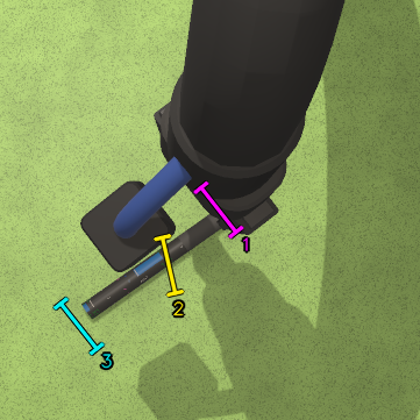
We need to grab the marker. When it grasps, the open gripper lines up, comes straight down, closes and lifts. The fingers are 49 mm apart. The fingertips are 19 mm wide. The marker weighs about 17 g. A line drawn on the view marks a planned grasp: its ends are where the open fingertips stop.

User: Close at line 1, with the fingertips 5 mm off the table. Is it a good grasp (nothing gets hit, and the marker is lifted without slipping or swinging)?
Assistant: Yes
